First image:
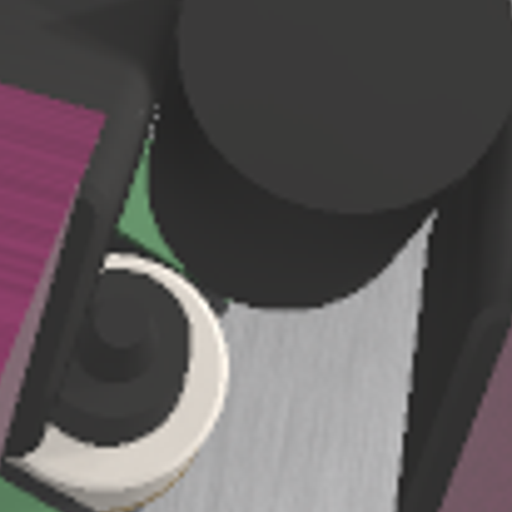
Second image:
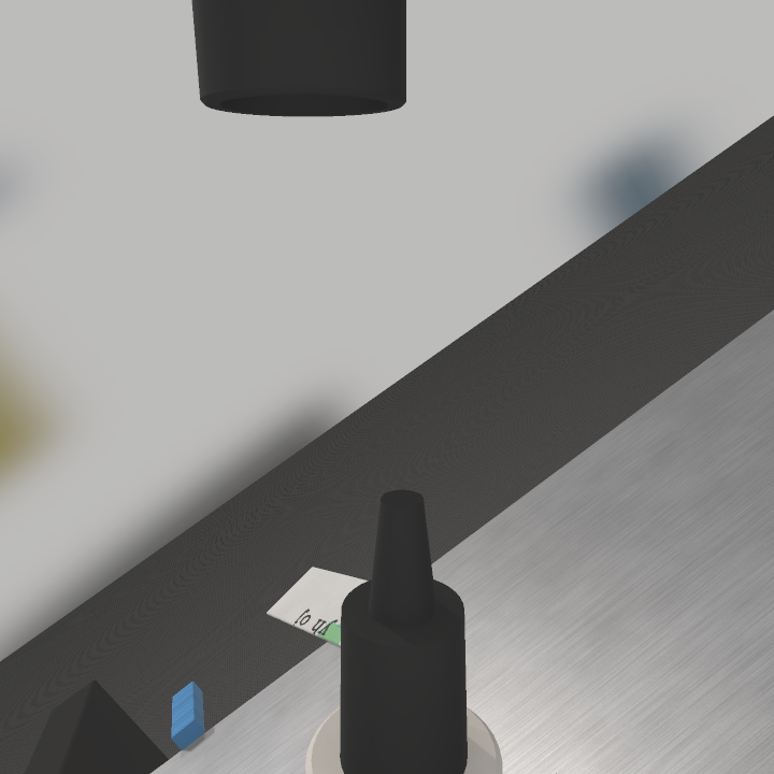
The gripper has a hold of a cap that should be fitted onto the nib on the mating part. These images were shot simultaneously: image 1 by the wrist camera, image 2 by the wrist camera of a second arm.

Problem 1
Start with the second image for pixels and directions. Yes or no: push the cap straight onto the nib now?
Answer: No. Shift the cap 7.2 mm right and 5.5 mm to the near side. Then slide it straight on.

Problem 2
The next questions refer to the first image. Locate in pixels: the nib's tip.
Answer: (121,321)

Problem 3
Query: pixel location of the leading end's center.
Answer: (285,176)

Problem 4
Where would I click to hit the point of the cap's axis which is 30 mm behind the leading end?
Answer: (349,48)

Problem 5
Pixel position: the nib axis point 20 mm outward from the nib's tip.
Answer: (134,274)

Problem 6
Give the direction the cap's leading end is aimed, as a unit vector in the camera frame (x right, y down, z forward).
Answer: [-0.25, 0.25, 0.94]

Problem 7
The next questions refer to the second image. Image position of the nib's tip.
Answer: (402,498)

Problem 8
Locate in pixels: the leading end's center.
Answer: (305,106)

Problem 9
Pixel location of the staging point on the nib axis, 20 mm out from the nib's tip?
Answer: (400,262)

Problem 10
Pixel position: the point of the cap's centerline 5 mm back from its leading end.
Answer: (302,36)

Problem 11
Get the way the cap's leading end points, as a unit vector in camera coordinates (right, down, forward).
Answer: [0.01, 0.96, 0.29]

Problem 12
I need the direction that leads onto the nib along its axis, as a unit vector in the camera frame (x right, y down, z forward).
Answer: [0.01, 0.96, 0.29]

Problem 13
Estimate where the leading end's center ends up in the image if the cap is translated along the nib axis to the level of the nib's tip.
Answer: (321,475)

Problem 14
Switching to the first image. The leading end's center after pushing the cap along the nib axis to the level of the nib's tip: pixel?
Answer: (239,266)
